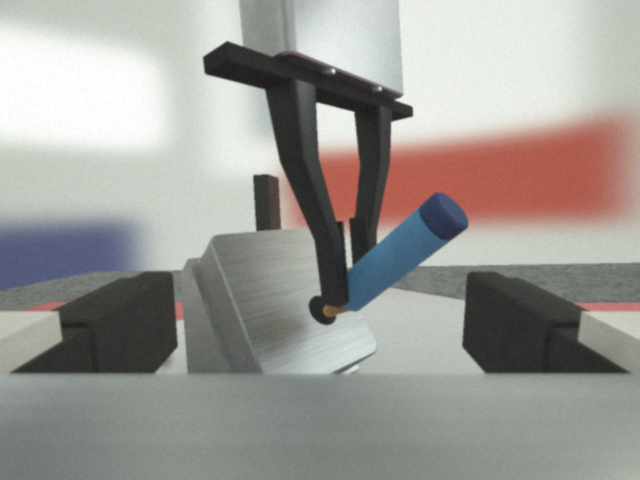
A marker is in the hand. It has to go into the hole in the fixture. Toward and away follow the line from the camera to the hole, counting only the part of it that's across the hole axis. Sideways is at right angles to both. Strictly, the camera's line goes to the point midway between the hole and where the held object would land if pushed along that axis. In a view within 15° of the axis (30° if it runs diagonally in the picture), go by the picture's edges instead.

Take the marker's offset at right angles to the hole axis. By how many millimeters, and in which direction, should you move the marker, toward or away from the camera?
10.4 mm away from the camera
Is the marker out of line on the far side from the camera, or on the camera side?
On the camera side, 10.4 mm.
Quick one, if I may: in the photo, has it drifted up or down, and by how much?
Down, 2.4 mm
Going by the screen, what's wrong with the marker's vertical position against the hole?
It's low
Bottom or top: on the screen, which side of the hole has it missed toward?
bottom
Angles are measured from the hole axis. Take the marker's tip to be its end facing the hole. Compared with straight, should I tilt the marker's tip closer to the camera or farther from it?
Farther from the camera.
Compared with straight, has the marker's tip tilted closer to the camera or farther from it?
Closer to the camera.
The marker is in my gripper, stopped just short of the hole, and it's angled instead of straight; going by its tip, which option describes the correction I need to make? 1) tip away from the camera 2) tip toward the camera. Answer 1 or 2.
1
